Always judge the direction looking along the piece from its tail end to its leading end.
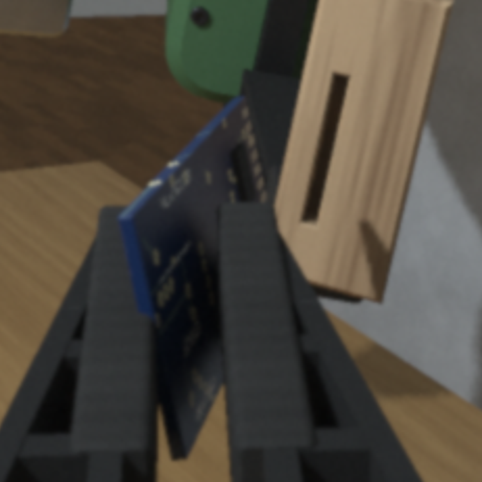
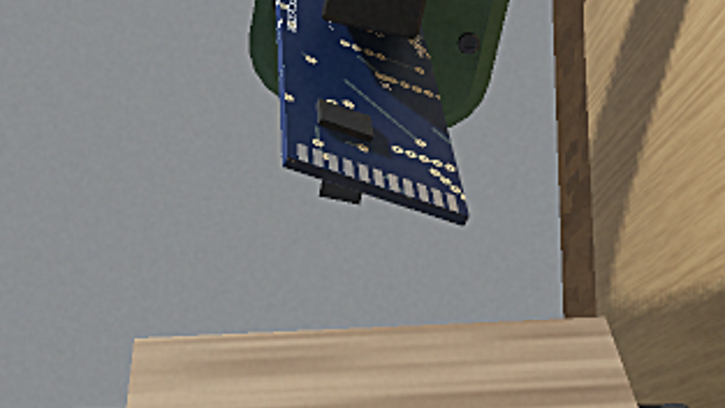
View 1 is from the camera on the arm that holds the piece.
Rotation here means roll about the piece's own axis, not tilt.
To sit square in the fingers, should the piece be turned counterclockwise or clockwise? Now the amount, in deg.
clockwise, 11°
